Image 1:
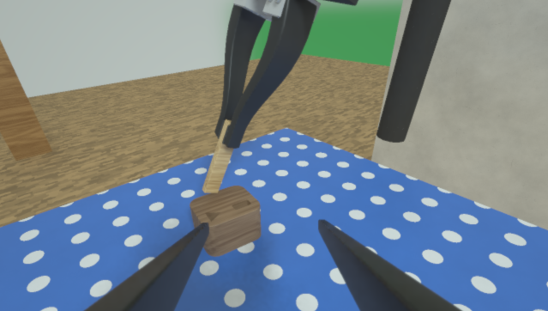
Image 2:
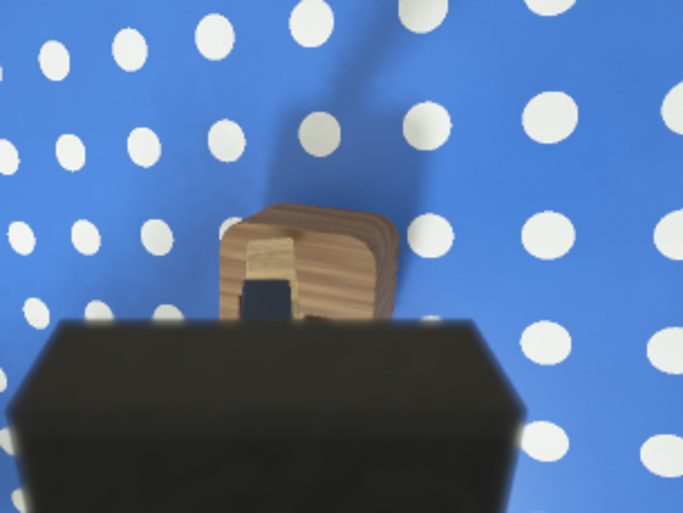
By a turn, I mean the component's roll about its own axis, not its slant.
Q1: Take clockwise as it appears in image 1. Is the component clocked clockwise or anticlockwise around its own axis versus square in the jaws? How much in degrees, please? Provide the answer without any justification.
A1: anticlockwise, 4°
